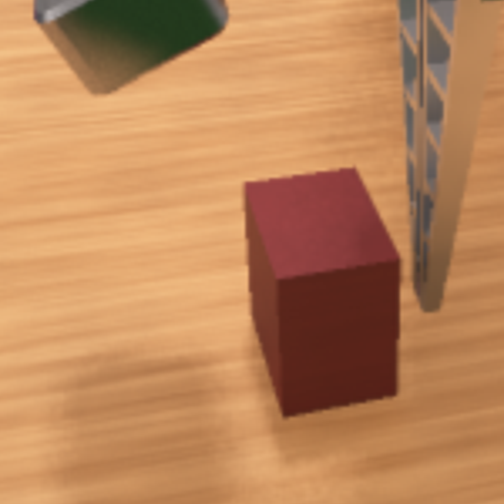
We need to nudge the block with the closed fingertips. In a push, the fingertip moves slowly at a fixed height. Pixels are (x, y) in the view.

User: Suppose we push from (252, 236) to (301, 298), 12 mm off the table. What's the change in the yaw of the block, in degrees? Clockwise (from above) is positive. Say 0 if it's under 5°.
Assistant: 0

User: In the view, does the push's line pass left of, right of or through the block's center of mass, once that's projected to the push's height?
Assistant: Through it

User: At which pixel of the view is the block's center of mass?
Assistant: (320, 289)

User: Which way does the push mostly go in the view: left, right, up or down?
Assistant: down
